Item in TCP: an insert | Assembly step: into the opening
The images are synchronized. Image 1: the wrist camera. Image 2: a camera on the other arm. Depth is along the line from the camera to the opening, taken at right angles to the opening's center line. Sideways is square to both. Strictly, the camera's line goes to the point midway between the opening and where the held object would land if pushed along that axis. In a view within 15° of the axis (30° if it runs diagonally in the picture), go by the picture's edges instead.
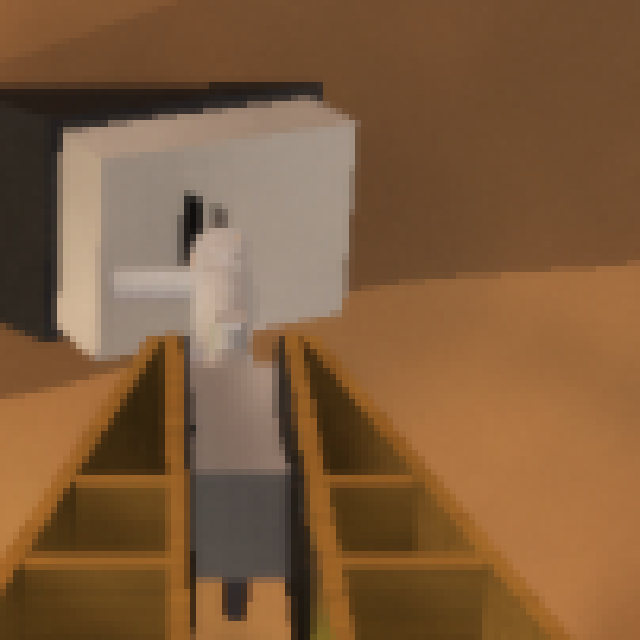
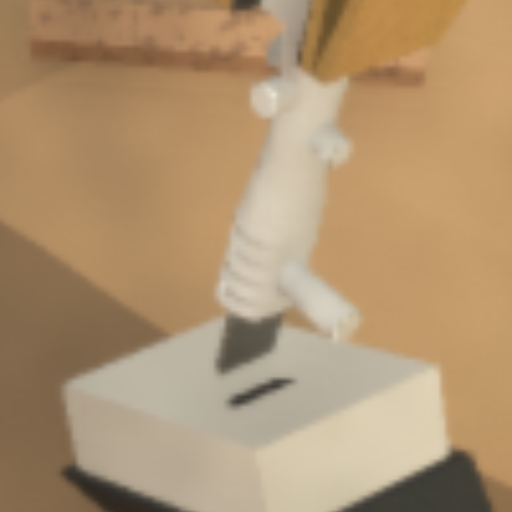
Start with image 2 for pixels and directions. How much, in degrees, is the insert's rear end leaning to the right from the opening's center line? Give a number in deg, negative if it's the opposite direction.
18
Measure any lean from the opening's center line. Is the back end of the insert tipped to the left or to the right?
right
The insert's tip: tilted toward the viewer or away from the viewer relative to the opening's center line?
Away
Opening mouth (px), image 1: x=191, y=228
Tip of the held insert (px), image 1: x=219, y=233
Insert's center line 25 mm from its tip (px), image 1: x=226, y=330
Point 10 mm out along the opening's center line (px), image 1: x=234, y=259
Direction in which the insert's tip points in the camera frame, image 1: [0.00, -0.35, 0.94]
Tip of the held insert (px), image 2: x=241, y=359
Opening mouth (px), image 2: x=259, y=391
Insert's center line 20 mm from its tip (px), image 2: x=280, y=210
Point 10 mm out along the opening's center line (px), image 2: x=245, y=303
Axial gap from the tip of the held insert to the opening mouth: 0.35 cm
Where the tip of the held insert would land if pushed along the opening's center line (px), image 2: x=246, y=389
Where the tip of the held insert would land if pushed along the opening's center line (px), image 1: x=204, y=223
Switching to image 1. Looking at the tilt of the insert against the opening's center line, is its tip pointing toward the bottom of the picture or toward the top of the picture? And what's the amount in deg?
Up, 18°
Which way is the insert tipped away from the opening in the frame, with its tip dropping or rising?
rising
